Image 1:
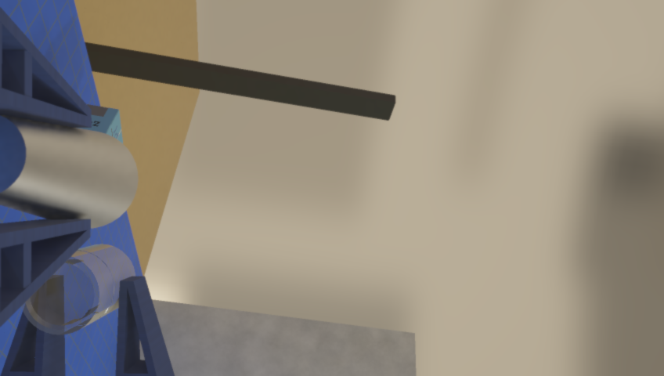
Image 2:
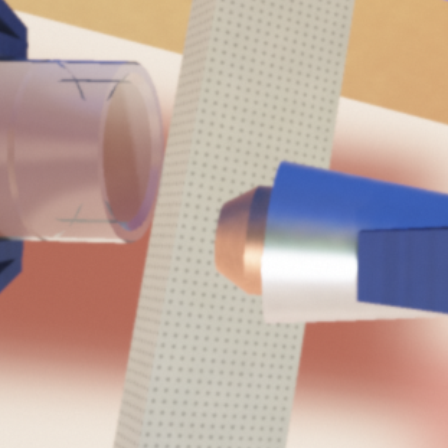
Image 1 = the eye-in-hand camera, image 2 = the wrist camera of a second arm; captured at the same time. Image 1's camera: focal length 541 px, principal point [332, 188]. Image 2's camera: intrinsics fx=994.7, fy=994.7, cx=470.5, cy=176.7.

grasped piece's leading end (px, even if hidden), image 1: [100, 182]
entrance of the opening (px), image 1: [59, 294]
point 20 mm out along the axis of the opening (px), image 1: [8, 314]
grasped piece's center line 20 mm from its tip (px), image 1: [62, 173]
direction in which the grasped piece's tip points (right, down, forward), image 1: [-0.05, 0.08, 1.00]
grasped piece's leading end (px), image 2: [221, 236]
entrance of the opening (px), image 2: [134, 152]
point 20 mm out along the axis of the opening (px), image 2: [321, 156]
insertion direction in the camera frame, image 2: [-1.00, -0.02, 0.02]
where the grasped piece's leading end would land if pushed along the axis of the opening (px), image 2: [205, 236]
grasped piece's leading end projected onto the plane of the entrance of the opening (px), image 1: [104, 182]
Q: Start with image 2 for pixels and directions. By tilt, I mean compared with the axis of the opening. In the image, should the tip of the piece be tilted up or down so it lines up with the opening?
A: down
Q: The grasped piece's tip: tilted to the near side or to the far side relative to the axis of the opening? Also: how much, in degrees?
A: 5 deg to the near side
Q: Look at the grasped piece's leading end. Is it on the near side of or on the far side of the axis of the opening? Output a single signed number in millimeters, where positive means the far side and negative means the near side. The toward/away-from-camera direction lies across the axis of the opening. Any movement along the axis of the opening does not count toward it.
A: 27.4
